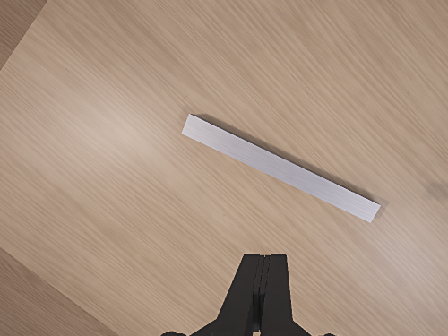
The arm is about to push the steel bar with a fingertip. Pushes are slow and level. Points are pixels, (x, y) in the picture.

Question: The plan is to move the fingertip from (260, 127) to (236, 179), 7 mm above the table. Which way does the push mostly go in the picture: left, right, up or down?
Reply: down

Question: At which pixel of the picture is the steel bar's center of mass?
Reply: (283, 169)

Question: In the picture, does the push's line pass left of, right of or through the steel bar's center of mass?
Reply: Left of it

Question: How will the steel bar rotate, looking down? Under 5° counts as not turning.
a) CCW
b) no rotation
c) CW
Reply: a
